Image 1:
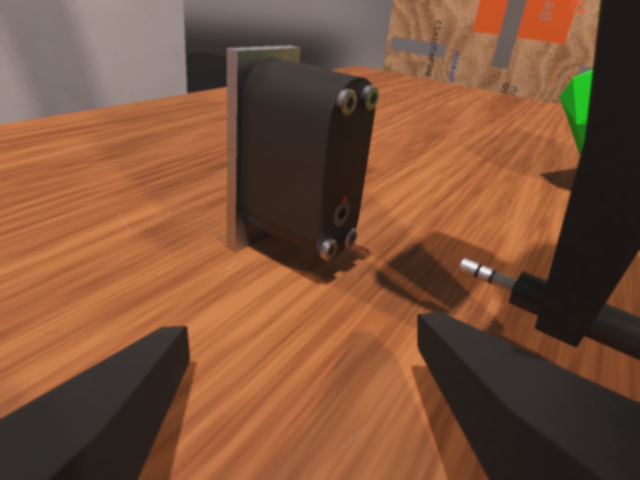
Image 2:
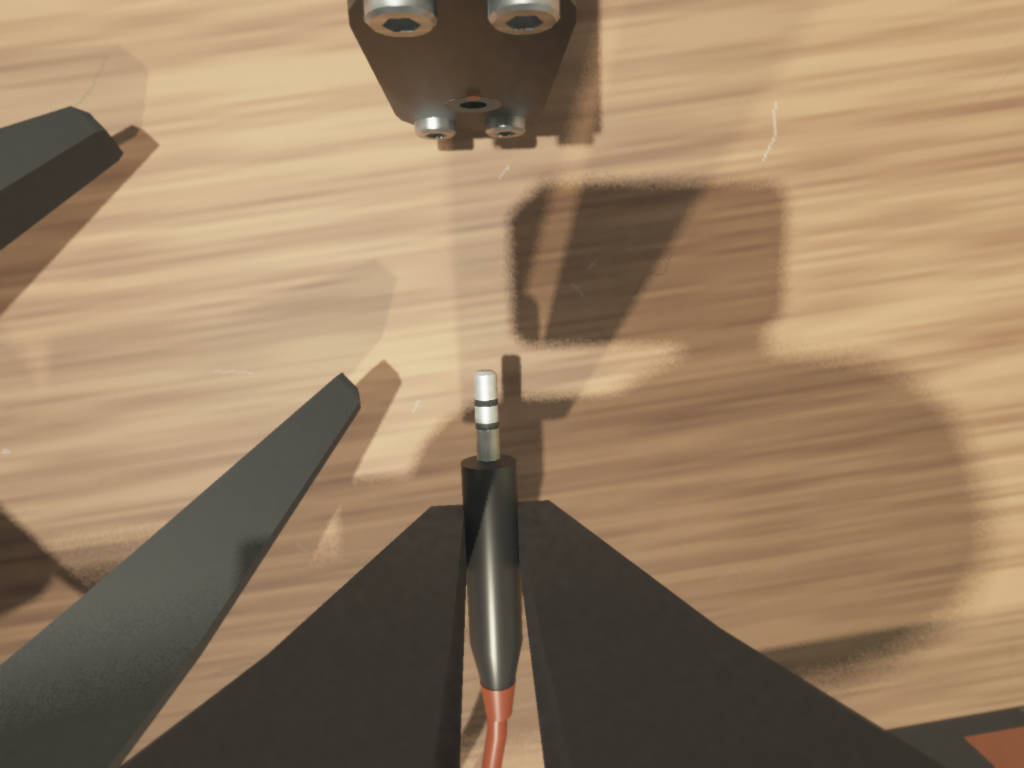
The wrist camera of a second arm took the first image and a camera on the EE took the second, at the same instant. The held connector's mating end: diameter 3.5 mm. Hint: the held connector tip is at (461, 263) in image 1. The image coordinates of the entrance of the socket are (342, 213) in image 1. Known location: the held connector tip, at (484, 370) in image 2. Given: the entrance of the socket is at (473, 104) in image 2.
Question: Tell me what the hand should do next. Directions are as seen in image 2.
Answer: It's lined up and straight, so slide it straight in.
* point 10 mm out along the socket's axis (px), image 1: (370, 225)
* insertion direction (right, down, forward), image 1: [-0.78, -0.36, 0.51]
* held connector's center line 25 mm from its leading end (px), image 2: (491, 530)
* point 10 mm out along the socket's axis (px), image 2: (476, 179)
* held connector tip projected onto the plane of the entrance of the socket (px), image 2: (473, 104)
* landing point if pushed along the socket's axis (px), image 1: (342, 213)
